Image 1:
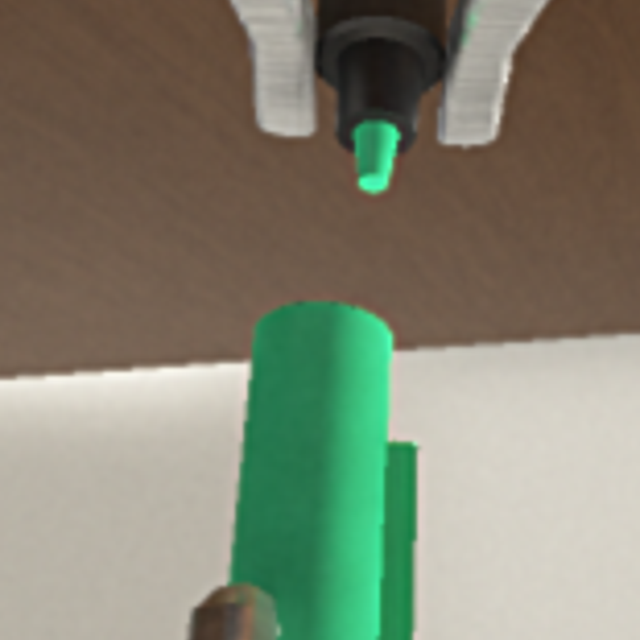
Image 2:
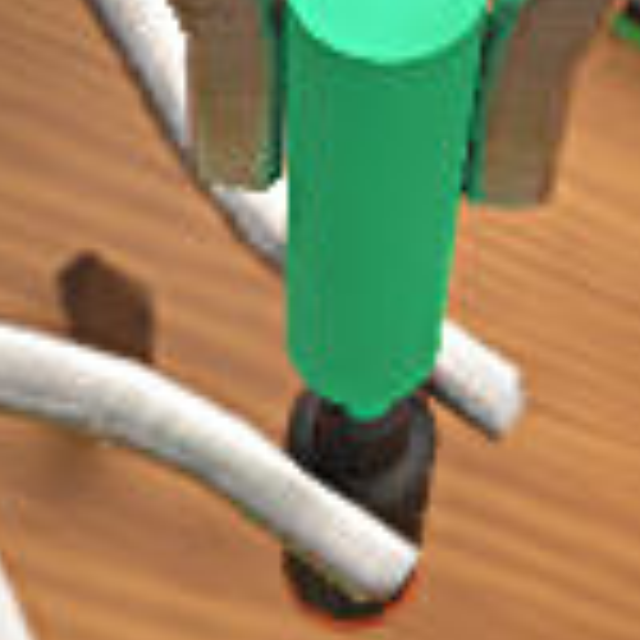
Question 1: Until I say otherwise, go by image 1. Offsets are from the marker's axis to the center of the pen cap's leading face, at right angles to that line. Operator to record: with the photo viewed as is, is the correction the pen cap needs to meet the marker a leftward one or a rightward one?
Rightward
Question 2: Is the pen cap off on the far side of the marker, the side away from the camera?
Yes
